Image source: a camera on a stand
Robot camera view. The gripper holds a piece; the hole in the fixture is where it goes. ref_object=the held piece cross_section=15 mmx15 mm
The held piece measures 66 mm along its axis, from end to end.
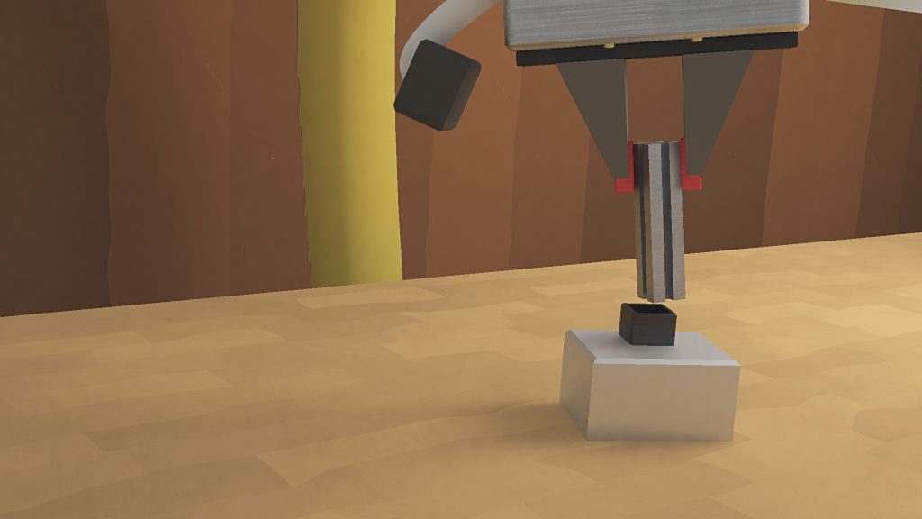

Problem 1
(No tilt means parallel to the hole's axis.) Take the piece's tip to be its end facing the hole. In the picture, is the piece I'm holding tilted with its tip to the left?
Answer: No
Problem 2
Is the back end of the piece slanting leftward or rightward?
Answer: It slants leftward.
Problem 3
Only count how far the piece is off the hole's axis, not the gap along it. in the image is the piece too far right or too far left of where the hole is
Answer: too far right
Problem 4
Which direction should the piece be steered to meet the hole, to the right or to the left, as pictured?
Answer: It should be steered to the left.
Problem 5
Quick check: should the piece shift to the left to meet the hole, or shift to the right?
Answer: It should shift to the left.
